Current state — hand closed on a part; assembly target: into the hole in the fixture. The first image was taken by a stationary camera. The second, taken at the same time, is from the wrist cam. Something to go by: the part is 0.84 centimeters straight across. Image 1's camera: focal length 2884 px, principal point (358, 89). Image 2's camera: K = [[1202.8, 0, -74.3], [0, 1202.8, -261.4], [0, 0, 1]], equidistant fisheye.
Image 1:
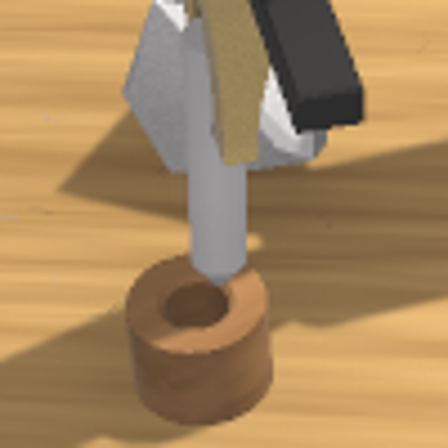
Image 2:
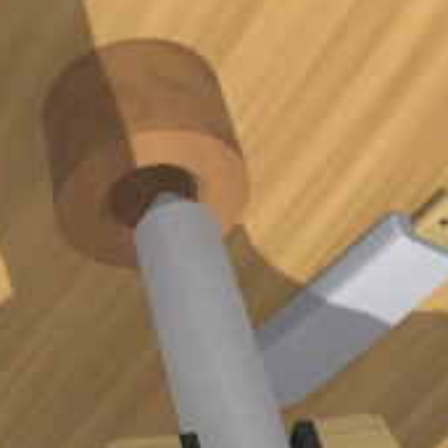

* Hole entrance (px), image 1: (195, 301)
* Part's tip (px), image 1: (219, 280)
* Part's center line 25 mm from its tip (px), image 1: (215, 156)
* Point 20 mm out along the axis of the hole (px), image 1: (184, 203)
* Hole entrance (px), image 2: (153, 203)
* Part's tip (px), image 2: (165, 199)
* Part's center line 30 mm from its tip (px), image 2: (230, 424)
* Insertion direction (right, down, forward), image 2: [-0.01, -0.39, 0.92]
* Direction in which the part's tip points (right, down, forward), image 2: [-0.03, -0.34, 0.94]
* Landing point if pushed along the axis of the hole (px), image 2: (160, 177)
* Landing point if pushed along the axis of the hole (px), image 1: (221, 297)
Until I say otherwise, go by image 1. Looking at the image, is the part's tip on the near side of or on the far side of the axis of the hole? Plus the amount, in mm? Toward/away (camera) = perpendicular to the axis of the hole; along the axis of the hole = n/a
Far side, 0.4 mm
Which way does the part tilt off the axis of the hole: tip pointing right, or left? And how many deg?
Left, 3 deg
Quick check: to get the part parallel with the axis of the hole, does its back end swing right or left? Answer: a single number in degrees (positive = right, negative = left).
-3
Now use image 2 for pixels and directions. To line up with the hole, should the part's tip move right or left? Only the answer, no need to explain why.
Left
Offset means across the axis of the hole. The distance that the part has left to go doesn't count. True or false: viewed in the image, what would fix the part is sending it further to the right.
False
